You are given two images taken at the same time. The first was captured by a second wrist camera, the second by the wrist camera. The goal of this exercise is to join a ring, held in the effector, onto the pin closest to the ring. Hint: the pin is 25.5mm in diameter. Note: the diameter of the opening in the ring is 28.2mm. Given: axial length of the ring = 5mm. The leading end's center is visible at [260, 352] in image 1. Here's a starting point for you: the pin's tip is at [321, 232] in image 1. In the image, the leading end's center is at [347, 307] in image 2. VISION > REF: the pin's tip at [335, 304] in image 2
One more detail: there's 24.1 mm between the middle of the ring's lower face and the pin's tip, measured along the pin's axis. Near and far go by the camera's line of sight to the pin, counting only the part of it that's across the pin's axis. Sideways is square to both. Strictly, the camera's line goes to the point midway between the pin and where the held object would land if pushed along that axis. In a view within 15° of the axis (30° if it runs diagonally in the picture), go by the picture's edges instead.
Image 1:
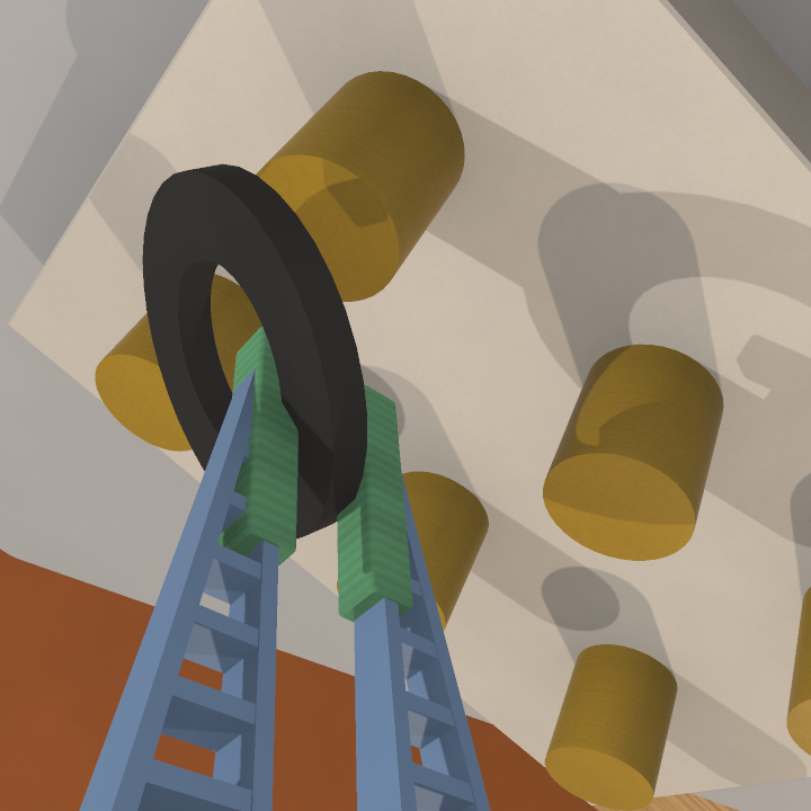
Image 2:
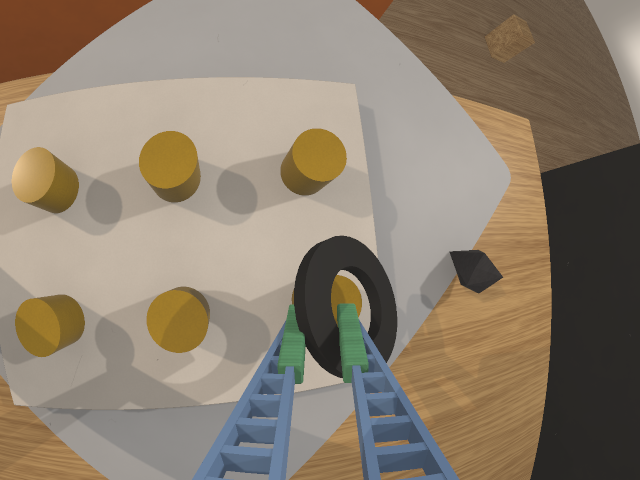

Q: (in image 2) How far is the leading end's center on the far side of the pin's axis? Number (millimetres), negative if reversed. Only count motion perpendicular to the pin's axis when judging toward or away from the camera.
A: -4.4
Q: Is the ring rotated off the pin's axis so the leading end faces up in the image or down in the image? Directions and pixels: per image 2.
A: Down
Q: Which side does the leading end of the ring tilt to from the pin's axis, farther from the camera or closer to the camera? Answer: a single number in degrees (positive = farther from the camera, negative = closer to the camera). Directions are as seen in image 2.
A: -25
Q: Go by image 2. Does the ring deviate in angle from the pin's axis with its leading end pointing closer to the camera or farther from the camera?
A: Closer
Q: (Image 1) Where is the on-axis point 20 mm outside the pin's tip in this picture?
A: [257, 309]
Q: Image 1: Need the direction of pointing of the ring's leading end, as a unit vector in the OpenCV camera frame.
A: [0.79, -0.29, 0.54]
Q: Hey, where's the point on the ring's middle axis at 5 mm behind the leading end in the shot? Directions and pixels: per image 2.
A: [358, 305]
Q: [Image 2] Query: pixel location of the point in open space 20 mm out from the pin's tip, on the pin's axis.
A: [353, 309]
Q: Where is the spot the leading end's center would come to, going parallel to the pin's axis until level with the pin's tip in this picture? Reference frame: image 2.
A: [325, 301]
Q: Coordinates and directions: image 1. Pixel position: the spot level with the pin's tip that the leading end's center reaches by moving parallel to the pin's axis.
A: [335, 256]
